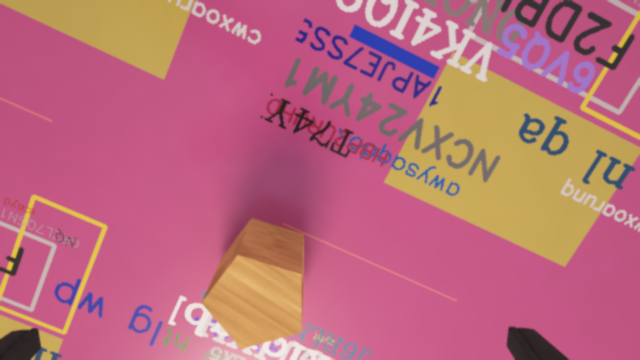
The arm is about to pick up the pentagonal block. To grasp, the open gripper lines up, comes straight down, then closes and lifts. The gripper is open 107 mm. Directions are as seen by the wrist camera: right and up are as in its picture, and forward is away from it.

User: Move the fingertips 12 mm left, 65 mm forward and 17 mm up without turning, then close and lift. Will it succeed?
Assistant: No
